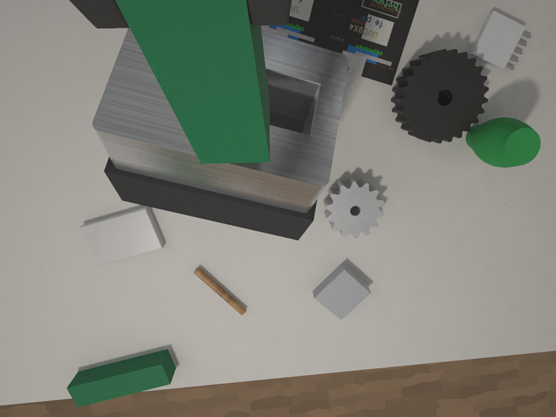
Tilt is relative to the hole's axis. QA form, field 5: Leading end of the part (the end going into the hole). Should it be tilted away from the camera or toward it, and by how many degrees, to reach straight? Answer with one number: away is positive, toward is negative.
-1.9°

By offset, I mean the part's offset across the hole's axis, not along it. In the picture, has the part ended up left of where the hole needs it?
Yes

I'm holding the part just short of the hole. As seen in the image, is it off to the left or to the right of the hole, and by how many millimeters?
To the left, 13.0 mm

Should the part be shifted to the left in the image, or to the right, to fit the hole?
It should be shifted to the right.

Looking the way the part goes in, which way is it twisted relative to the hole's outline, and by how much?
Counterclockwise, 11.6°

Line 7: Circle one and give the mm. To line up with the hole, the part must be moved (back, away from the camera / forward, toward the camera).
Back, away from the camera, 22.7 mm

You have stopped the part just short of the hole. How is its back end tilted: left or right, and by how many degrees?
Left, 11.0°
